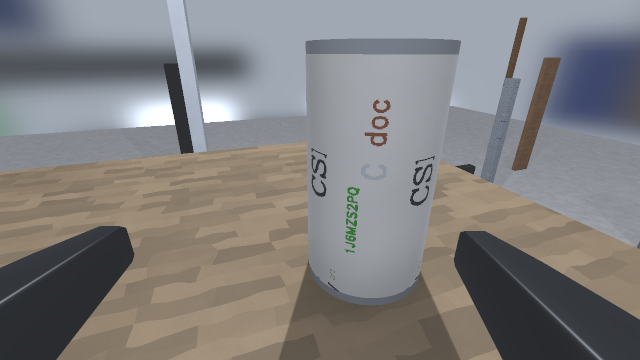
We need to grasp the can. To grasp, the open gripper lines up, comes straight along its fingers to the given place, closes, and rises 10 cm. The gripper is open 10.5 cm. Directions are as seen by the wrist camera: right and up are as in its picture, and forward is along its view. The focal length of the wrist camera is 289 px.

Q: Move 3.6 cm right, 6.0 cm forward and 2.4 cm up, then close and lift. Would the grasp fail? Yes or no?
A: No

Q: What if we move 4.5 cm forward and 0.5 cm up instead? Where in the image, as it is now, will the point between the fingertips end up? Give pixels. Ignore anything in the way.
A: (301, 211)

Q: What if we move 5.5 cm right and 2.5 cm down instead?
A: (464, 323)

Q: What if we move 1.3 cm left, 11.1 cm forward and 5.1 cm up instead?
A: (289, 136)

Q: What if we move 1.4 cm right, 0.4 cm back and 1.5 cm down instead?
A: (336, 296)

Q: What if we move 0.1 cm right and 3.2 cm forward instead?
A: (301, 227)

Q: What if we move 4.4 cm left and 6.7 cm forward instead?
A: (224, 217)

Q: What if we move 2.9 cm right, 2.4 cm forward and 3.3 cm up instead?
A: (370, 148)

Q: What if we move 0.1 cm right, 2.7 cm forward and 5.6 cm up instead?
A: (301, 95)
